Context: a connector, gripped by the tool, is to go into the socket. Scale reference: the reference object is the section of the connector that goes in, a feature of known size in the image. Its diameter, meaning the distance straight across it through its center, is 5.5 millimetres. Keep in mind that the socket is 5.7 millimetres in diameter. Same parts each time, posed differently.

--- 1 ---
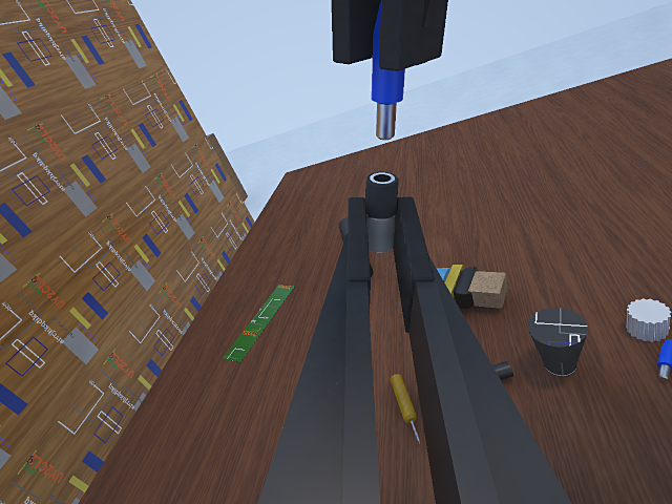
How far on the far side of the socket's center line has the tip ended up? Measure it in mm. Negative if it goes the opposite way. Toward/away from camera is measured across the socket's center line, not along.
-1.5

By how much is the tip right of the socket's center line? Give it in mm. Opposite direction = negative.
0.2

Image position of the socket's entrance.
[382, 178]

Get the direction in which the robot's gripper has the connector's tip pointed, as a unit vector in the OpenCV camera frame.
[0.02, 0.80, 0.59]

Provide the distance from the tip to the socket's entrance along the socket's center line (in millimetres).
13.7

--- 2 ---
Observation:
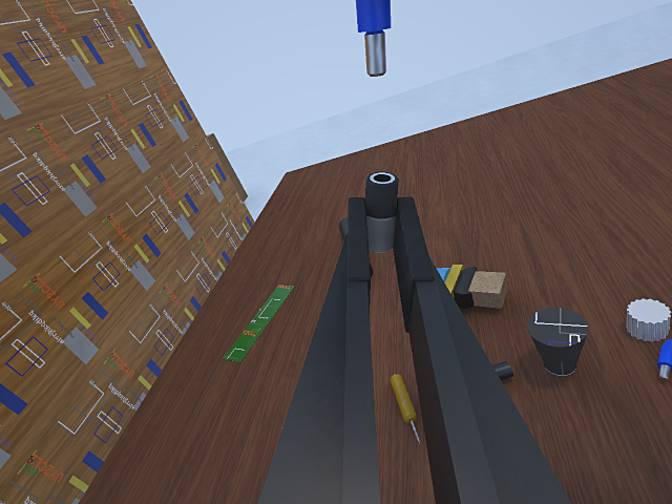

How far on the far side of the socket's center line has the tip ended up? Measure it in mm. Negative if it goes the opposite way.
2.3

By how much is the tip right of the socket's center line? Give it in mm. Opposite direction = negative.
-2.9

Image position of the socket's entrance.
[382, 178]

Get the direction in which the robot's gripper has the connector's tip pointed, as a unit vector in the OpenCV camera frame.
[0.11, 0.84, 0.52]

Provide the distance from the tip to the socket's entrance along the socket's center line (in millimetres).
29.9

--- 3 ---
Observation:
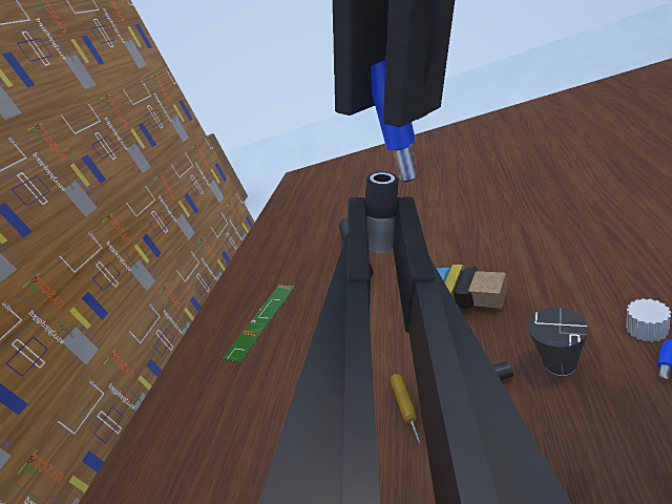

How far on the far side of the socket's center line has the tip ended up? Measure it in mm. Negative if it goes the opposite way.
-4.0

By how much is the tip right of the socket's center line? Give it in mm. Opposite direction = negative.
8.4

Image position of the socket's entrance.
[382, 178]

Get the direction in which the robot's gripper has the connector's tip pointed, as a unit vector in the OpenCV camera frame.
[0.31, 0.85, 0.42]

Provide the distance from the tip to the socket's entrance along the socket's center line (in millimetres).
1.9

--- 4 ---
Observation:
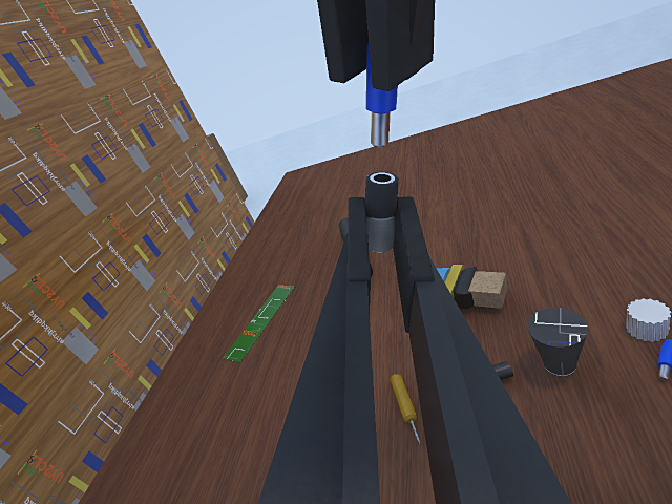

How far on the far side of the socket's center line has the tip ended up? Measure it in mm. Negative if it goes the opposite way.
1.2

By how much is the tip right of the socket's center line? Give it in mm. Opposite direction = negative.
-1.4

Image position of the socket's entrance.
[382, 178]

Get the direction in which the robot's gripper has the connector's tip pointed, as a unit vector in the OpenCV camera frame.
[0.03, 0.80, 0.59]

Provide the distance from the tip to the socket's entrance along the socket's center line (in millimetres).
10.4

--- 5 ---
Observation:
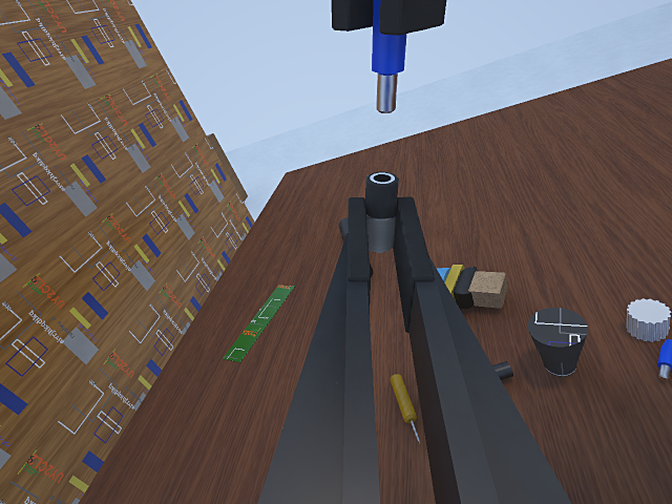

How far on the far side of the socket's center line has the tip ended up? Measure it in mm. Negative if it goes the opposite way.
0.0

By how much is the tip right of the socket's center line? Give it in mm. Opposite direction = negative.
0.0

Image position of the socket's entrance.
[382, 178]

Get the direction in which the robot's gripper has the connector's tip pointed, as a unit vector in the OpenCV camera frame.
[0.03, 0.80, 0.59]

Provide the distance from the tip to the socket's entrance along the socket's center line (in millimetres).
20.8

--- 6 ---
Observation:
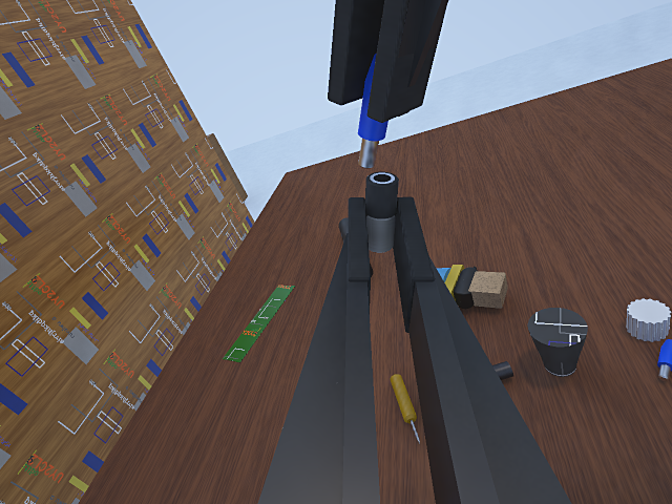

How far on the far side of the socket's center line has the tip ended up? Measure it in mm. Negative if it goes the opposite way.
6.7

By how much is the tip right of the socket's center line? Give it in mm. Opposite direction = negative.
-5.3

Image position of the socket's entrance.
[382, 178]

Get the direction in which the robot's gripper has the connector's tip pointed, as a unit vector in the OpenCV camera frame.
[-0.10, 0.74, 0.66]

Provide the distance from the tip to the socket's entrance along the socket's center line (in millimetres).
1.1

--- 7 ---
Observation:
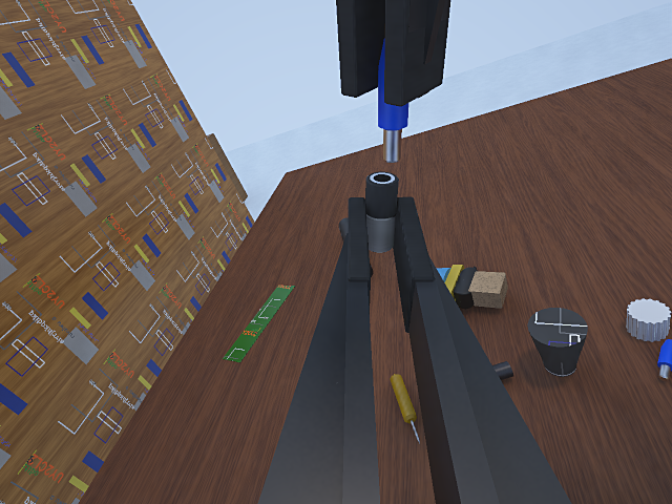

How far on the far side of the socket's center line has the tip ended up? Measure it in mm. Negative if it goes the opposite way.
1.4

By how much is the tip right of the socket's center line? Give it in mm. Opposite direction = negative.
2.6

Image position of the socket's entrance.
[382, 178]

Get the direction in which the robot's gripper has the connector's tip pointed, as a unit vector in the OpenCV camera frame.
[0.06, 0.82, 0.57]

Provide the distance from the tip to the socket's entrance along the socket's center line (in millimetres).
5.4

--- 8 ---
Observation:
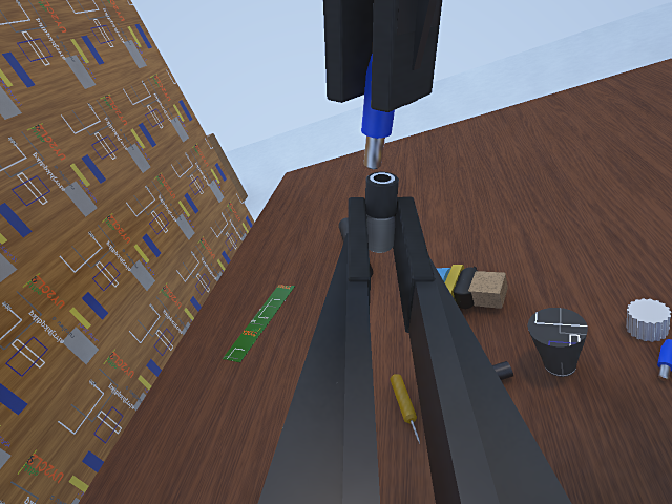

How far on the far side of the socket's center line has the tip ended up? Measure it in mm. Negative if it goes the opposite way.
-2.3

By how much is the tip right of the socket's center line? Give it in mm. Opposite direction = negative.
-3.2

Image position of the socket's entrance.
[382, 178]

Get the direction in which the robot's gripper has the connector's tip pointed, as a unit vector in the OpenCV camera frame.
[-0.04, 0.77, 0.64]

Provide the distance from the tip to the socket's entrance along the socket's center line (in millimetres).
5.0
